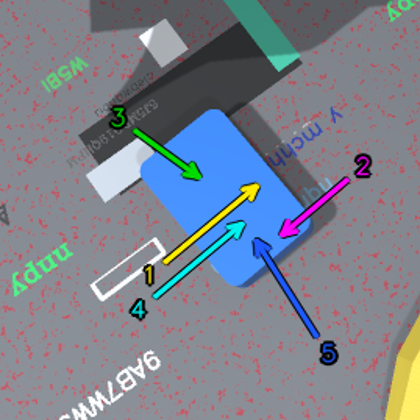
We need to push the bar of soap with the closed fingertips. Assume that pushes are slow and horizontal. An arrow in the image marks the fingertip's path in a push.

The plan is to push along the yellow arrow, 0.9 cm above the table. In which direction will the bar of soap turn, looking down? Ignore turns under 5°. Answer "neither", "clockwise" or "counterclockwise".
counterclockwise
